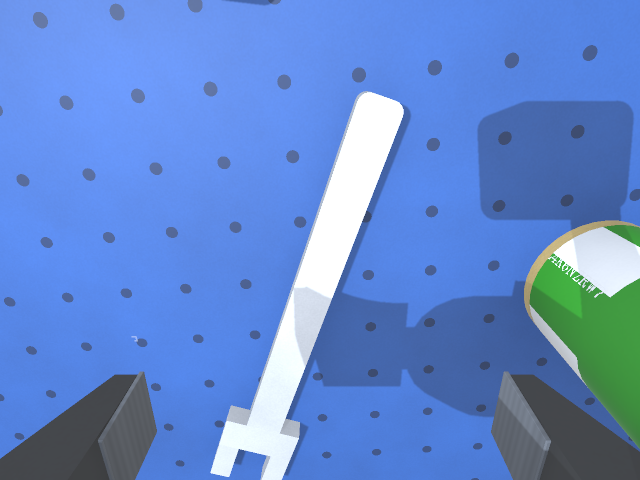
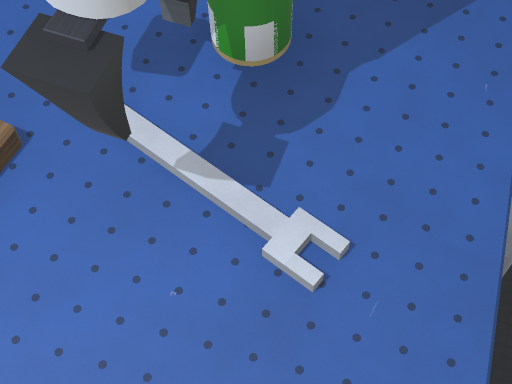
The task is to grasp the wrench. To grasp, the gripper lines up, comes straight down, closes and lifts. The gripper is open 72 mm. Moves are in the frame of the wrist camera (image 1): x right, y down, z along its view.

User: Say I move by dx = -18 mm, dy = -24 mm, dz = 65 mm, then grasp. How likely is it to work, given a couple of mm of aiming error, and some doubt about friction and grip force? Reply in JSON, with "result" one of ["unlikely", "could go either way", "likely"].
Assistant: {"result": "likely"}
